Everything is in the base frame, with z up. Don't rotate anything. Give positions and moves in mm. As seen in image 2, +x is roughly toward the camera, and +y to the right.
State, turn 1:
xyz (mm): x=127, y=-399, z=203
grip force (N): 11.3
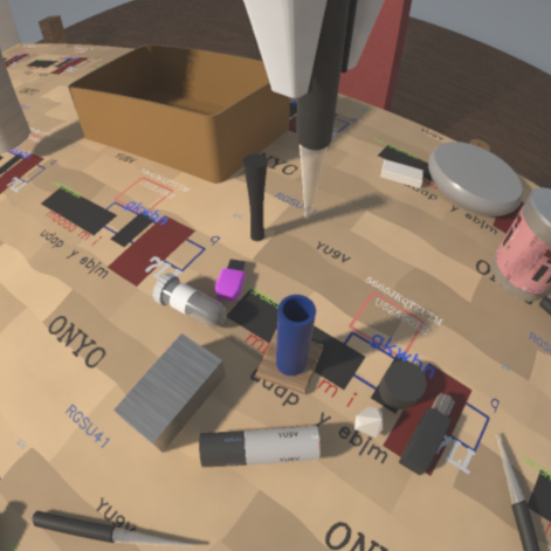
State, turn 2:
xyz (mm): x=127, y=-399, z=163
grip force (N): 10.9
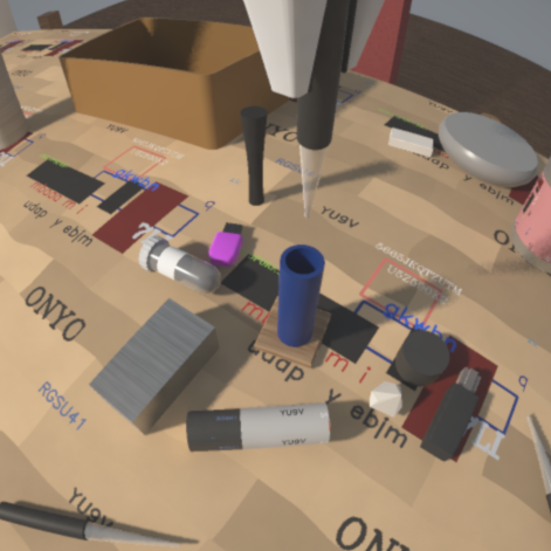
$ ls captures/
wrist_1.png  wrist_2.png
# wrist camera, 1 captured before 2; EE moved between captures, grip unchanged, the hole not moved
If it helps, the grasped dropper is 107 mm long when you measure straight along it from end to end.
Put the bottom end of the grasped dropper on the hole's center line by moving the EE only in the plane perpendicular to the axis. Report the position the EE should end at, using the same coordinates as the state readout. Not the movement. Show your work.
Now at x=127, y=-399, z=163
Move by x=7, y=-1, z=0
x: 127 + 7 = 134
y: -399 - 1 = -400
z: 163 + 0 = 163
So: x=134, y=-400, z=163
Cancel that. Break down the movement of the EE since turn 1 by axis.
x=0, y=0, z=-40
